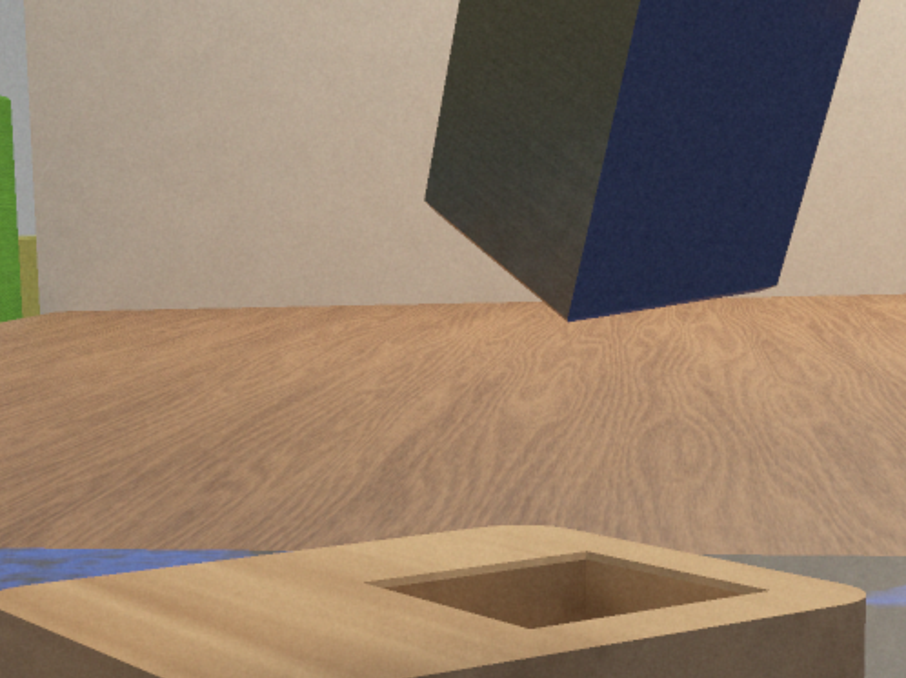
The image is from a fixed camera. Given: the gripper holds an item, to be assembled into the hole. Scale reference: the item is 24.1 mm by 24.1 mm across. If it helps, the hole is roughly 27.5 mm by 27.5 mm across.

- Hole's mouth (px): (561, 586)
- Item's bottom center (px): (596, 251)
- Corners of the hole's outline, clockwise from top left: (371, 582), (585, 552), (760, 590), (531, 626)
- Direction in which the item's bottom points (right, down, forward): [-0.13, 0.82, 0.56]
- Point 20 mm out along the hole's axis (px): (559, 386)
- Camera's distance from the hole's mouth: 20.2 cm
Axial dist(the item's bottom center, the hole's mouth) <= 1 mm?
No
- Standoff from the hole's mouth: 33.1 mm
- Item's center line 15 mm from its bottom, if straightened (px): (595, 89)
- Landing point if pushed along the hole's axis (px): (597, 595)
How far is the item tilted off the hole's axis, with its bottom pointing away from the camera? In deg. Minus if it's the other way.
24
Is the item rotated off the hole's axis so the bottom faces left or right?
Left
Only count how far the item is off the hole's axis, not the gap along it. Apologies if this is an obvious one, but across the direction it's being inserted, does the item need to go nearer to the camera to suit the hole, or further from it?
further
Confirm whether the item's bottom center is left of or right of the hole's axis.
Right
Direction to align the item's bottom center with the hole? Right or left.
Left
